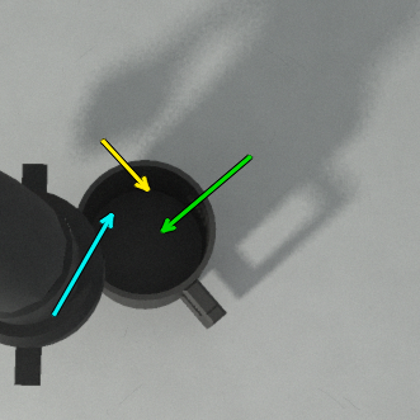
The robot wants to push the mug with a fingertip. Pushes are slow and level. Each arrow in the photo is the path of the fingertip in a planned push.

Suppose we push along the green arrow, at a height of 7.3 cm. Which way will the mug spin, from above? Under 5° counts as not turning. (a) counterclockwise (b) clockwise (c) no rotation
c
